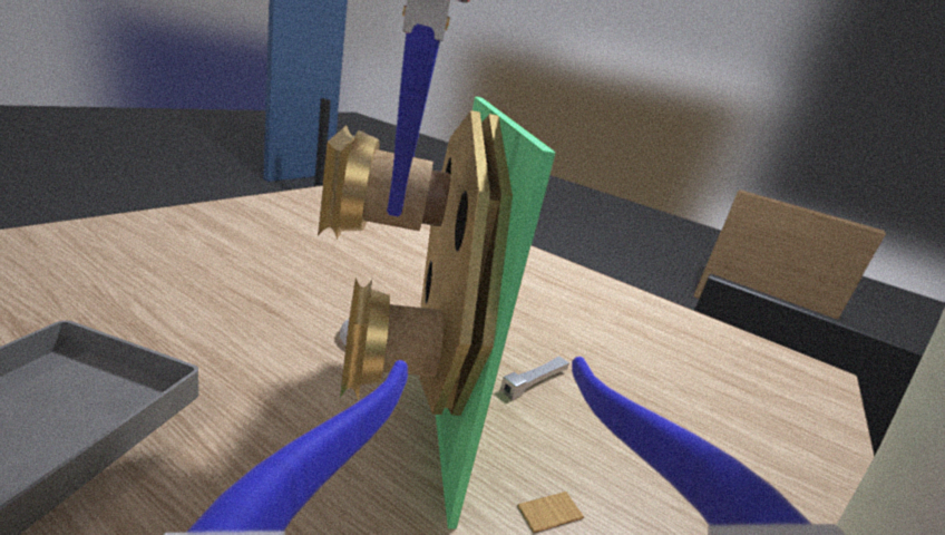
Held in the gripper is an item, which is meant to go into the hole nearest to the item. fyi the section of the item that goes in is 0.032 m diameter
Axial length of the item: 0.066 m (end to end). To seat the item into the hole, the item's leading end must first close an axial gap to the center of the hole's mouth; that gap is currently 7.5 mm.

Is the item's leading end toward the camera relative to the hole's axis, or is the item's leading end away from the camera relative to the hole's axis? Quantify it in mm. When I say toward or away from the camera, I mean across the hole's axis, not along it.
Unclear from this view: somewhere between 9.0 mm away and 25.0 mm away. I'd look again from closer, or from another side.
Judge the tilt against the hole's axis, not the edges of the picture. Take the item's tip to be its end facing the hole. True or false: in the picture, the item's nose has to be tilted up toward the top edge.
True
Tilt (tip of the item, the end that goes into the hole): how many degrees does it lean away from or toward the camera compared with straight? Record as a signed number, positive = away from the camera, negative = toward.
-4°
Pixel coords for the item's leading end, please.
(445, 200)
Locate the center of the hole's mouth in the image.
(460, 221)
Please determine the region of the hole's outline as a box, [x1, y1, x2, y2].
[454, 192, 467, 250]
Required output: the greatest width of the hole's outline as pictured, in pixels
59 px
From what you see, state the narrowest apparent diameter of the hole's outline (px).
10 px
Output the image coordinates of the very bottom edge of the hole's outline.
(456, 250)
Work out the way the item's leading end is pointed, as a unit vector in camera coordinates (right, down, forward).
[0.97, 0.18, 0.14]
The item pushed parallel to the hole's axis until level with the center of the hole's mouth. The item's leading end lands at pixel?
(458, 202)
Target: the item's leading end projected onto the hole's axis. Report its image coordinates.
(447, 219)
